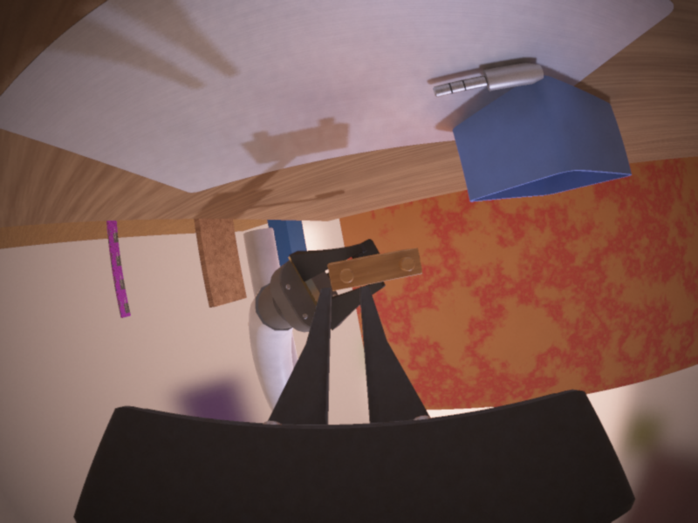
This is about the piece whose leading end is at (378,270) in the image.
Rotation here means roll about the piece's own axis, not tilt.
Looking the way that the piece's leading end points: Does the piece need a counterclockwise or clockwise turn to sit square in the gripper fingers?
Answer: Clockwise
